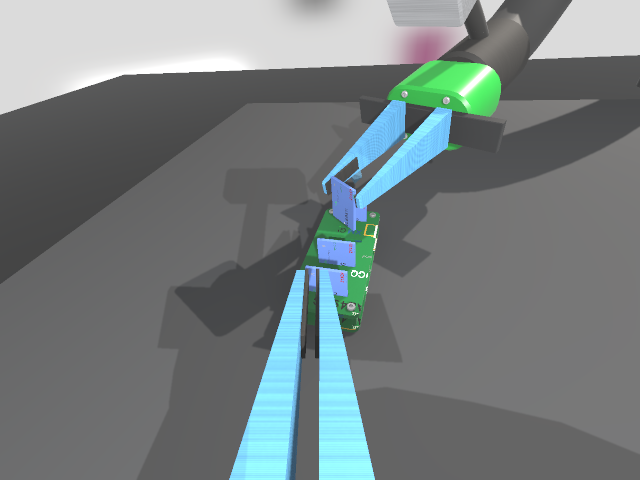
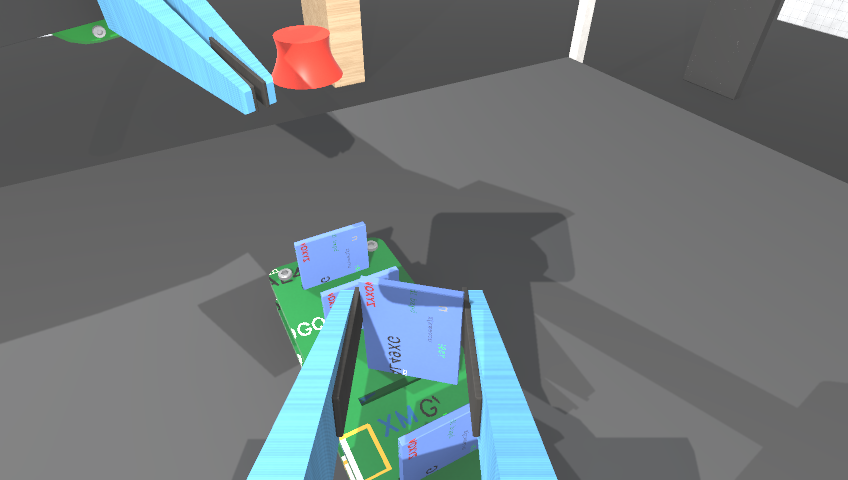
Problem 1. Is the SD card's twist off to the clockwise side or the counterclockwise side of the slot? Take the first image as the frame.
clockwise

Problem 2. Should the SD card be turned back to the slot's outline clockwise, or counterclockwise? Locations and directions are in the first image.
counterclockwise

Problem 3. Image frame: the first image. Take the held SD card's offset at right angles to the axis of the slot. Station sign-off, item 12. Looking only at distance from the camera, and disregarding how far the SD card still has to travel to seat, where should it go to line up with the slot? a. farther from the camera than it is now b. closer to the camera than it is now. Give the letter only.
b

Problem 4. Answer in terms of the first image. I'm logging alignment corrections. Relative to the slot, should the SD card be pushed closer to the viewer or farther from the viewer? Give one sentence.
It should be pushed closer to the viewer.

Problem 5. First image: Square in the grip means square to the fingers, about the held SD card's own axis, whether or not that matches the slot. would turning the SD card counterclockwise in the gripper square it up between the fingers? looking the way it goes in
yes

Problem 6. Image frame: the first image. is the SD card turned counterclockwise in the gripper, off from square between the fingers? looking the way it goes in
no

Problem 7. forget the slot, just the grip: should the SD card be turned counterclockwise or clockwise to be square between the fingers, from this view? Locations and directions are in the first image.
counterclockwise
